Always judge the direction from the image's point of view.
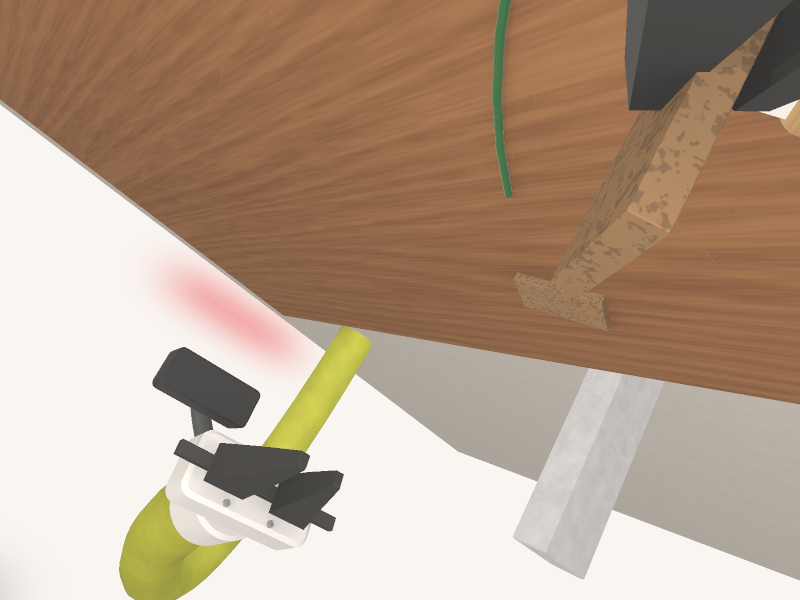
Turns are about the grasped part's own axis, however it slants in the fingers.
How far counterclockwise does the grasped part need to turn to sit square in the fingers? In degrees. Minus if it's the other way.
29
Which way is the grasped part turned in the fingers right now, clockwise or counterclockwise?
Clockwise
